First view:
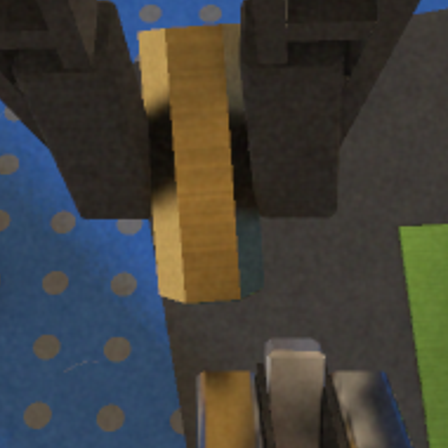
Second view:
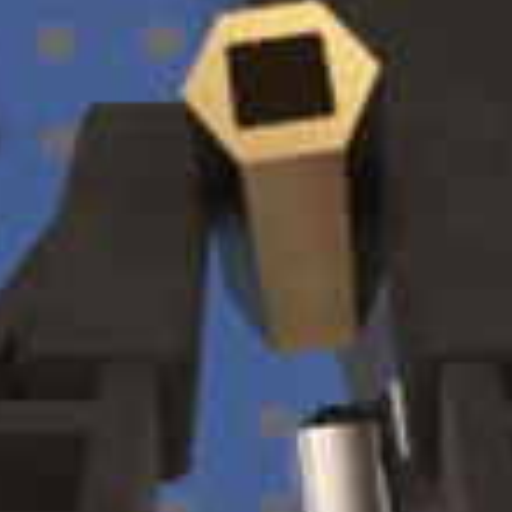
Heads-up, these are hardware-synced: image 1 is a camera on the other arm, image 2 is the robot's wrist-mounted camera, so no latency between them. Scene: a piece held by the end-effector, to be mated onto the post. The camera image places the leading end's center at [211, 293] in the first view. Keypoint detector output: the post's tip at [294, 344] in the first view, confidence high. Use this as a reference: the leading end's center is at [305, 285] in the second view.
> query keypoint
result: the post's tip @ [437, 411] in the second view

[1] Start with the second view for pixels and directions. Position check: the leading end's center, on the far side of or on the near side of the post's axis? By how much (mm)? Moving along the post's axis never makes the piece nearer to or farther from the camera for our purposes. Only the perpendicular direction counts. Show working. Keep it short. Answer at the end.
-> The second view: leading end at [305, 285], post at [437, 411]
The first view: leading end at [211, 293], post at [294, 344]
Let g be the gap along the axis, d the offset away from the second view's camera, and s the offset to the right in the second view
s ≈ -11.8 mm
In the second view it looks 6.2 mm out along the axis: 0.36 g + 0.93 d + 0.12 s = 6.2
In the first view it looks 6.0 mm out along the axis: 0.96 g + 0.26 d - 0.05 s = 6.0
Solving: g = 3.8 mm, d = 6.7 mm
Answer: 6.7 mm to the far side

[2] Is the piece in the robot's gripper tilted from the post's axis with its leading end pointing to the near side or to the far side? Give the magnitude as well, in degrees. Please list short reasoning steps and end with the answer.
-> Leading end at [305, 285]
30 mm back along its center line: [282, 97]
If it were straight, that would be at [316, 94]
The difference has a component of 8.2 px to the near side
At about 12.98 px/mm, that's 8.2 / 12.98 = 0.6 mm
Its rear end leans asin(0.6 / 30) = 1° that way, so its leading end points to the far side
Answer: 1° to the far side

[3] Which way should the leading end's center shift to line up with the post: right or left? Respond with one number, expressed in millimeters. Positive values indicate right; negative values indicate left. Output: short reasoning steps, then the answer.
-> Leading end at [305, 285], post at [437, 411]
Gap along the axis ≈ 3.8 mm
Pushed straight on, it lands at [304, 304]
Its miss has a component of 146.2 px left
Scale that way ≈ 12.38 px/mm
Offset = 146.2 / 12.38 = 11.8 mm
Answer: 11.8

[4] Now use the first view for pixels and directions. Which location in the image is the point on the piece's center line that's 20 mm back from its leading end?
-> [200, 131]

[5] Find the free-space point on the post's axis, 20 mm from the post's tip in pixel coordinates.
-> [297, 171]

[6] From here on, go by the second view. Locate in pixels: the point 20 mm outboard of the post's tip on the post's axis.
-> [463, 307]

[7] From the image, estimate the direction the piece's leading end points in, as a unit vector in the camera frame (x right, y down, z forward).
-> [0.11, 0.62, 0.78]

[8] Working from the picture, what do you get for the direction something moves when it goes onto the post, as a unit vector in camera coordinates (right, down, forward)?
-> [0.04, 0.63, 0.78]

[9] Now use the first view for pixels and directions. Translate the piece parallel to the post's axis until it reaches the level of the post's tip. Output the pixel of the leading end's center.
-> [211, 322]
